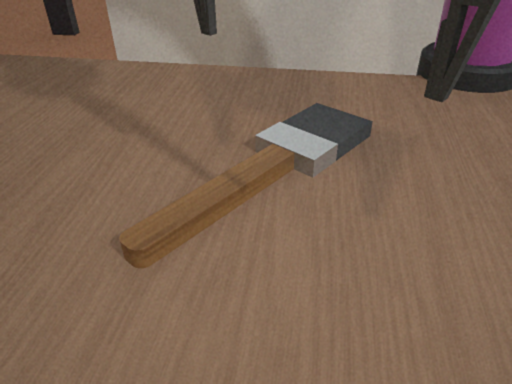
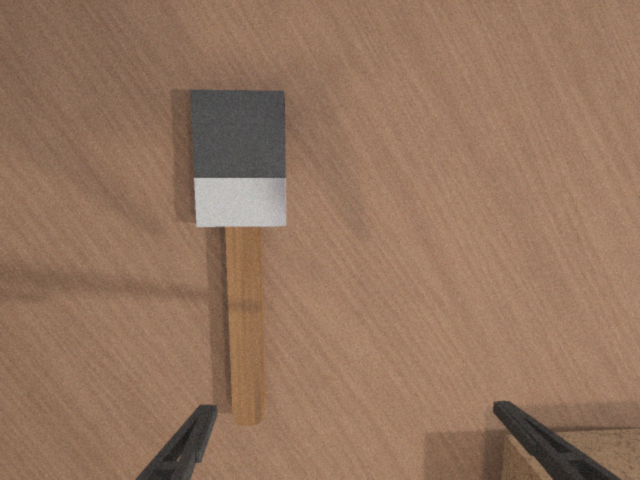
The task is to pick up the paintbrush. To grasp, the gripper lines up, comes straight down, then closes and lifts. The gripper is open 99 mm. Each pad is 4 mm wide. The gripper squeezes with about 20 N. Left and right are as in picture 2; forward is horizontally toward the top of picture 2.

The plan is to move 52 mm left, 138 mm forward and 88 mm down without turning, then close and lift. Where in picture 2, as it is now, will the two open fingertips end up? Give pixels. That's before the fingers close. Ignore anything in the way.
(141, 67) and (331, 75)

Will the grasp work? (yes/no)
no

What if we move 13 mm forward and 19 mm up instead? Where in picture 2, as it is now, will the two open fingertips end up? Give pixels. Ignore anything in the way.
(201, 407) and (527, 403)

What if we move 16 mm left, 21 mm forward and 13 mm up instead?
(151, 373) and (467, 371)

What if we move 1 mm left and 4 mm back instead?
(216, 421) and (490, 417)
